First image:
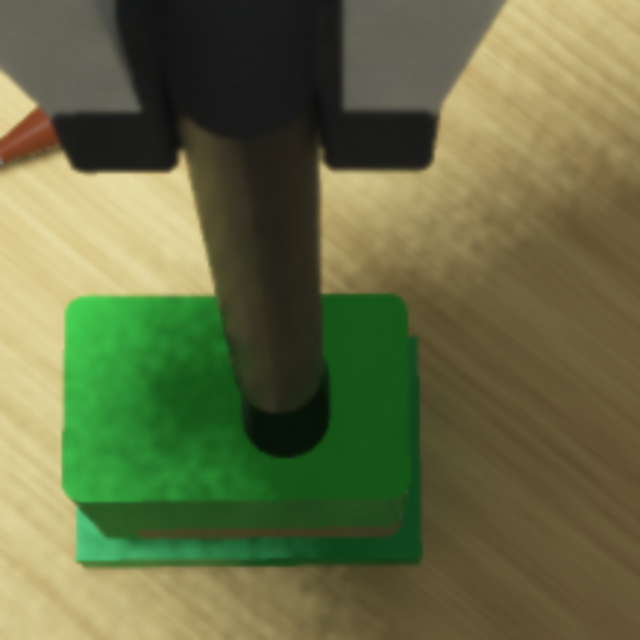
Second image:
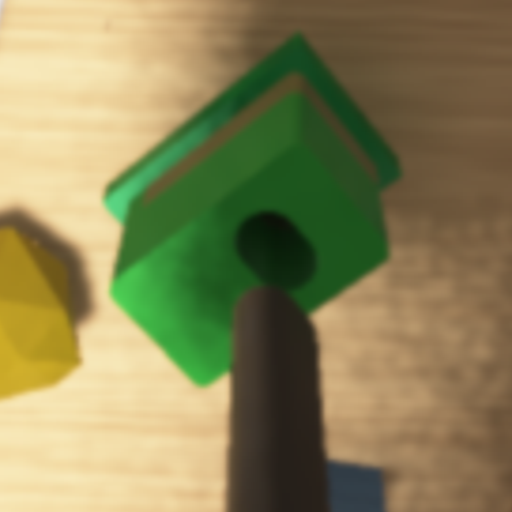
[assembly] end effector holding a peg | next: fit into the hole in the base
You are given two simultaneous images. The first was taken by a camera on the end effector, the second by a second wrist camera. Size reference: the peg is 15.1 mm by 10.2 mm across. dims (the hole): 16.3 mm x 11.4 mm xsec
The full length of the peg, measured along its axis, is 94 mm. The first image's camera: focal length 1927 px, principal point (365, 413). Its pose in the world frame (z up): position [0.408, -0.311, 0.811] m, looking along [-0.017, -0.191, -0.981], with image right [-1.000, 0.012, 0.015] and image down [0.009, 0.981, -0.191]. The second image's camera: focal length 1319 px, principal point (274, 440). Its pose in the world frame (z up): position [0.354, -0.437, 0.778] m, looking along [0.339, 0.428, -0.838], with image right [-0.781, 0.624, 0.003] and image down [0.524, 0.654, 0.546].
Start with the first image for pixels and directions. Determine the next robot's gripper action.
It's lined up and straight, so guide it straight in.
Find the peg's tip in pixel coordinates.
(278, 347)
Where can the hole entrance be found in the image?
(285, 395)
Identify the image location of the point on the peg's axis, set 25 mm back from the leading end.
(271, 292)
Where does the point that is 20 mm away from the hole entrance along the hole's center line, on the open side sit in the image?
(281, 361)
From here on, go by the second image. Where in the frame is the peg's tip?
(275, 326)
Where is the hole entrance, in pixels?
(276, 252)
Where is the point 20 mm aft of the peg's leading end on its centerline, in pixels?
(276, 392)
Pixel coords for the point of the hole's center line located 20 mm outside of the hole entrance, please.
(276, 305)
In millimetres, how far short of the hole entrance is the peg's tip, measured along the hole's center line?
27.0 mm
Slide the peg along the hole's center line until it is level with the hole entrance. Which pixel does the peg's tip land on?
(275, 252)
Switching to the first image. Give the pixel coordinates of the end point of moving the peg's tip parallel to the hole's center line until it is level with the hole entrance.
(284, 395)
